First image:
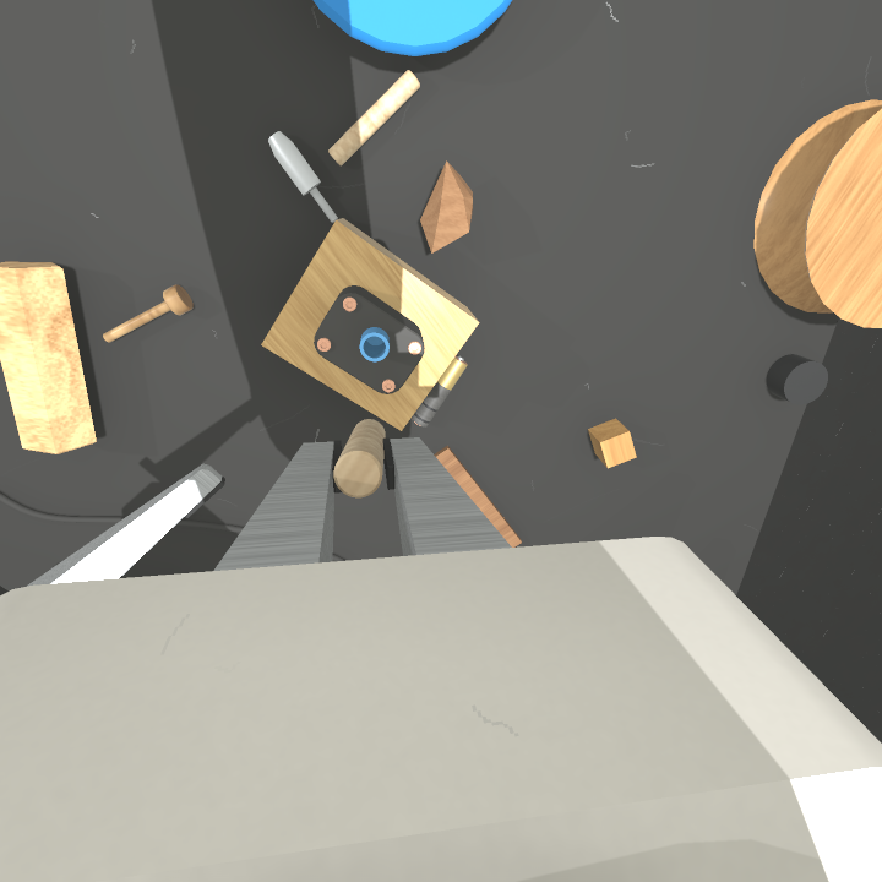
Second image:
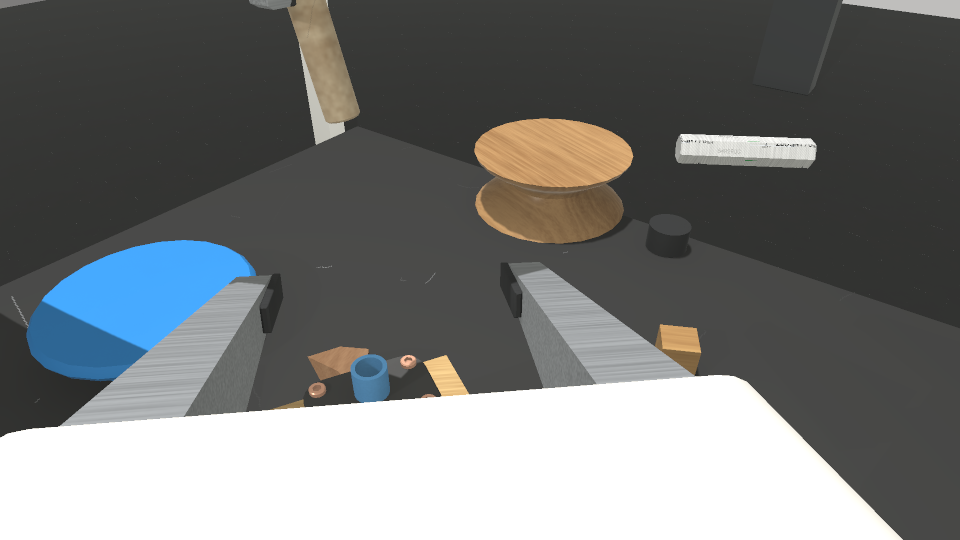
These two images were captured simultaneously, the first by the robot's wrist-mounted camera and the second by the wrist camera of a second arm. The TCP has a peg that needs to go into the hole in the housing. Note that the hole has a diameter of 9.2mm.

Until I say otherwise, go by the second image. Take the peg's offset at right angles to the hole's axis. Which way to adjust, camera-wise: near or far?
Far.
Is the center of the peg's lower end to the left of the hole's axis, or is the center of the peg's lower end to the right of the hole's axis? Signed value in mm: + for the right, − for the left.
3
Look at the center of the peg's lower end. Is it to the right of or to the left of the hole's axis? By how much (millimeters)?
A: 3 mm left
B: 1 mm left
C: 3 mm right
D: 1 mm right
C
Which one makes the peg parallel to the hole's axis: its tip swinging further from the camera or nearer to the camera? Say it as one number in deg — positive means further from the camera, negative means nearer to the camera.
10
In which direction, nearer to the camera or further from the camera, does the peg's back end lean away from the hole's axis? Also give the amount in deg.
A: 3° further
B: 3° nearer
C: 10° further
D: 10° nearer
C
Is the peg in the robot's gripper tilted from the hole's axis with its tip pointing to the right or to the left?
right
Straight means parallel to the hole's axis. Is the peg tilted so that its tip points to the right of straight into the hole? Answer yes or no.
yes
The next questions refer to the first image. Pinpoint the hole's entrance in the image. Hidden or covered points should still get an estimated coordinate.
[374, 347]
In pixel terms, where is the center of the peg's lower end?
[369, 434]
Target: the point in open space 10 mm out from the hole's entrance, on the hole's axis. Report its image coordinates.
[374, 353]
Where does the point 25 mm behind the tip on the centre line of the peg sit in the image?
[365, 450]
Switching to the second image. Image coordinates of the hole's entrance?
[368, 367]
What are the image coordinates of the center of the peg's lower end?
[343, 118]
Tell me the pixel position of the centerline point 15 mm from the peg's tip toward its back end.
[323, 56]
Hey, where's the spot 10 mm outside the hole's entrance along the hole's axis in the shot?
[365, 345]
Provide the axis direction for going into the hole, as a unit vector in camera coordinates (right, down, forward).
[0.00, 0.81, 0.59]
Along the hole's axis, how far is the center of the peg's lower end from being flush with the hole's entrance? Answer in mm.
88 mm
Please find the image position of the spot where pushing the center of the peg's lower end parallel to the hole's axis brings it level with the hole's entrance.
[377, 370]
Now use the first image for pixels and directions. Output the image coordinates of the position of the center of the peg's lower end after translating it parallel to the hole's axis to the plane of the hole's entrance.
[375, 355]
